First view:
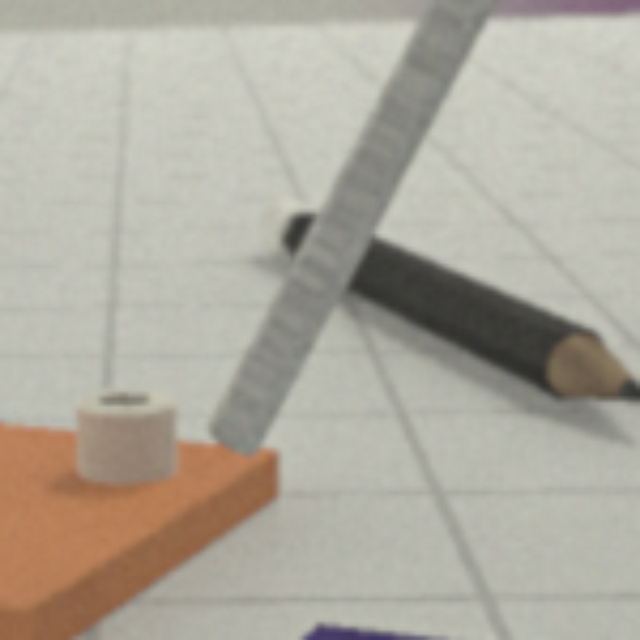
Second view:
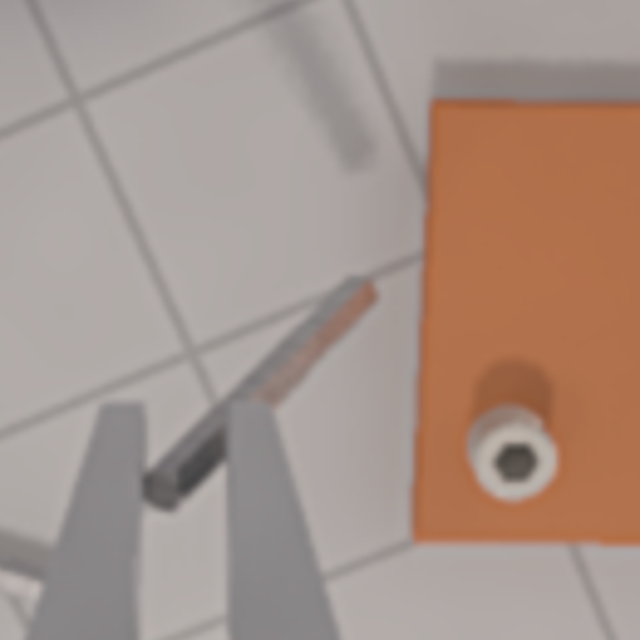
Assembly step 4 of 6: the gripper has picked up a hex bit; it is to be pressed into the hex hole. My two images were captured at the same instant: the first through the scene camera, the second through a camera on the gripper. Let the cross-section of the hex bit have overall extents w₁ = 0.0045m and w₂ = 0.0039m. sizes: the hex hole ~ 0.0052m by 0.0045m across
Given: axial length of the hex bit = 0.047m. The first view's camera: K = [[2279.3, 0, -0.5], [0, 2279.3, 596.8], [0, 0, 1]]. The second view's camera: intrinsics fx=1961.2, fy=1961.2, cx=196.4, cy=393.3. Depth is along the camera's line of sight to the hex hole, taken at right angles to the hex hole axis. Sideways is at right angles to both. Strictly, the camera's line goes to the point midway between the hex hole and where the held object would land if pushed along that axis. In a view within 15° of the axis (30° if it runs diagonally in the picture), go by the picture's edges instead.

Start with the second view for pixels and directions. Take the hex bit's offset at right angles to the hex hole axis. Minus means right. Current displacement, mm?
7.9 mm
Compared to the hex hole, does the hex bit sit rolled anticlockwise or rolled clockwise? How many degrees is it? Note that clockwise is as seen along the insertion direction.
Can't tell exactly from this view: probably between 6° clockwise and 24° anticlockwise. I'd look again from closer, or from another side.
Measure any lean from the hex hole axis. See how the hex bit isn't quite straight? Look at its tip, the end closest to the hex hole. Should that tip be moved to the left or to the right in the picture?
Left
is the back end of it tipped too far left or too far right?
left
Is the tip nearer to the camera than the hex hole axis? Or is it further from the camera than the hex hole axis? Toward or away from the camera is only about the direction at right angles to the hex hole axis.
nearer
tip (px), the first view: (229, 443)
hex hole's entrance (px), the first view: (125, 399)
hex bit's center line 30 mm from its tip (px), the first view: (418, 85)
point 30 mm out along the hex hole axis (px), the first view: (120, 49)
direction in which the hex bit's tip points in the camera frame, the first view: [-0.42, 0.84, 0.33]
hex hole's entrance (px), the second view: (515, 462)
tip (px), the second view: (360, 292)
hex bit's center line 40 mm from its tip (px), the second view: (197, 455)
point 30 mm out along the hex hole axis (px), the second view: (566, 562)
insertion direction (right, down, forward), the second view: [0.00, -0.28, 0.96]
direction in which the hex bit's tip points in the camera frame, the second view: [0.43, -0.40, 0.81]
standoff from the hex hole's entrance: 2.2 mm
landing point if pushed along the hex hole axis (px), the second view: (359, 287)
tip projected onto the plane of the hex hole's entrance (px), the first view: (229, 471)
